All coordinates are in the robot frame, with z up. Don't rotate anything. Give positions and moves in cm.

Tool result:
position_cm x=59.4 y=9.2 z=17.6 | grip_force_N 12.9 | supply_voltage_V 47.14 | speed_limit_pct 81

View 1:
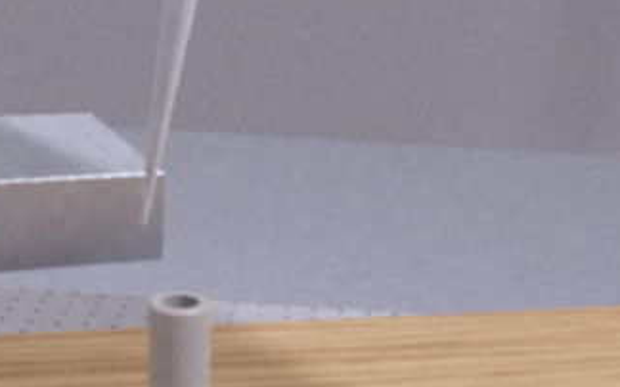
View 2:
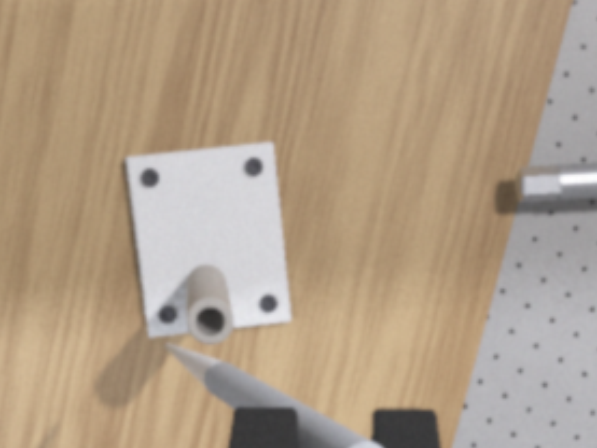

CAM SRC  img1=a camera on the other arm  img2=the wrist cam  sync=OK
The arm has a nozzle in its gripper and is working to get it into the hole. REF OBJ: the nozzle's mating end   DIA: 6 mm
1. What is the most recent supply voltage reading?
47.14 V
